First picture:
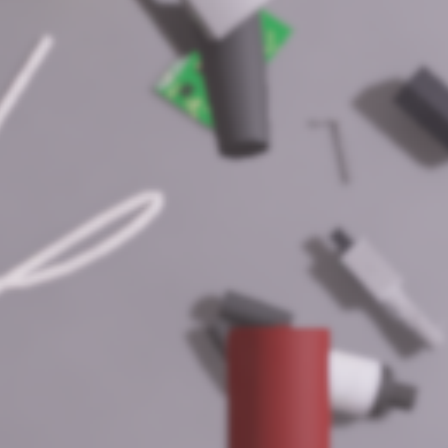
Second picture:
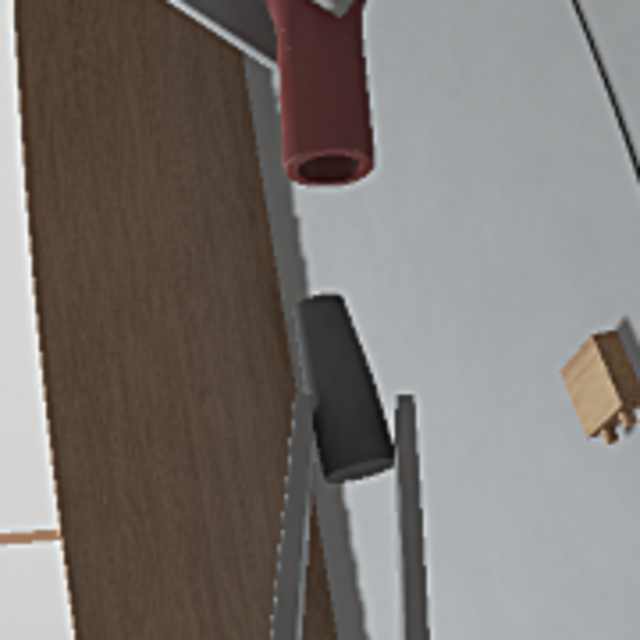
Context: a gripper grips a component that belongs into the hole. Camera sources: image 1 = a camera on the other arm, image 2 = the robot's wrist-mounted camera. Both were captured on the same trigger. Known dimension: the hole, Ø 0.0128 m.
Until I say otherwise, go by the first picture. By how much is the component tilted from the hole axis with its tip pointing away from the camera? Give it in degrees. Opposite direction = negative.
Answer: -8
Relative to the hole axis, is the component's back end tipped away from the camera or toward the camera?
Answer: away
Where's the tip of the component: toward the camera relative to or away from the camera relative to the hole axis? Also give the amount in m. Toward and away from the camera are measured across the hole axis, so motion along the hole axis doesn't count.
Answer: 0.0068 m toward
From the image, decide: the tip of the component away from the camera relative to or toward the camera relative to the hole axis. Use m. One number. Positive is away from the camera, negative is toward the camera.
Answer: -0.0068
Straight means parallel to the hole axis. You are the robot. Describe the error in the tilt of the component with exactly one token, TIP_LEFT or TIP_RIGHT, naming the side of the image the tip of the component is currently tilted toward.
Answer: TIP_RIGHT
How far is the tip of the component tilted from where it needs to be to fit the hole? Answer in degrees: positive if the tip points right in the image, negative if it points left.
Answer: +7°
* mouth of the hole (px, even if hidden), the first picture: (279, 329)
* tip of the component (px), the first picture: (244, 150)
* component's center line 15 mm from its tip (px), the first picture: (233, 70)
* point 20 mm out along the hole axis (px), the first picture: (279, 215)
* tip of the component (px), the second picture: (318, 304)
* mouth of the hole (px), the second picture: (330, 169)
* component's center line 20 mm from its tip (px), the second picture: (345, 408)
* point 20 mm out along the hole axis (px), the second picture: (337, 265)
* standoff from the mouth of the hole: 0.0302 m
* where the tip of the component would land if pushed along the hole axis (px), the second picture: (308, 152)
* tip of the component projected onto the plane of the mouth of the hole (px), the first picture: (243, 327)
